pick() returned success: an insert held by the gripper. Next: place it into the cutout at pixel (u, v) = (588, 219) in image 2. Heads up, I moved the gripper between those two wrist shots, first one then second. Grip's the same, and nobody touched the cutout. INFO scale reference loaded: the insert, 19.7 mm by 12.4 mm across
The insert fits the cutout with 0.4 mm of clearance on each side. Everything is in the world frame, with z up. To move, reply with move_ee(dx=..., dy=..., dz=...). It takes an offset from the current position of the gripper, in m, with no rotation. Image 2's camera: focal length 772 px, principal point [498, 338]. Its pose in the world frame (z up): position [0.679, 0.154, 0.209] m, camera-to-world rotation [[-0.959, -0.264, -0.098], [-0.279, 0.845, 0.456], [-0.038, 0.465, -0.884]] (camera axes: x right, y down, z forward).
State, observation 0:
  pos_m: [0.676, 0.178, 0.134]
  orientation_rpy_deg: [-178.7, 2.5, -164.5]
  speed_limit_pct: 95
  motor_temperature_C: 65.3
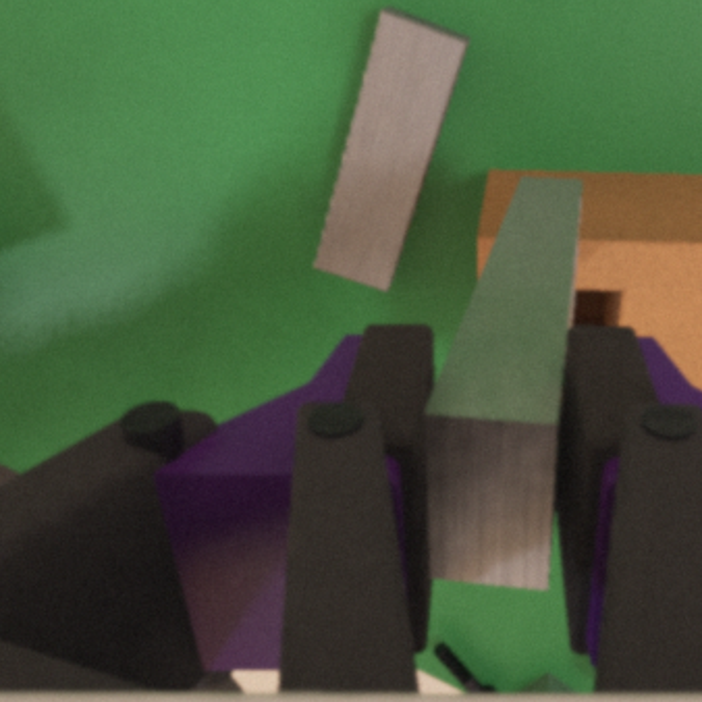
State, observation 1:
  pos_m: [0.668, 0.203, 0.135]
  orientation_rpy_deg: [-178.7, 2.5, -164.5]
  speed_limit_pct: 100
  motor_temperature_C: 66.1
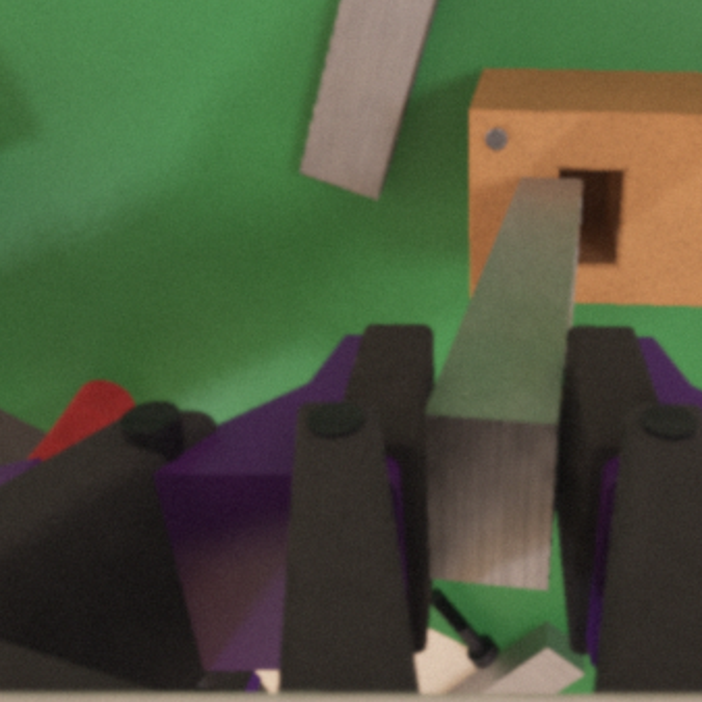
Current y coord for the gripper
0.203
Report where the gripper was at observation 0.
[0.676, 0.178, 0.134]
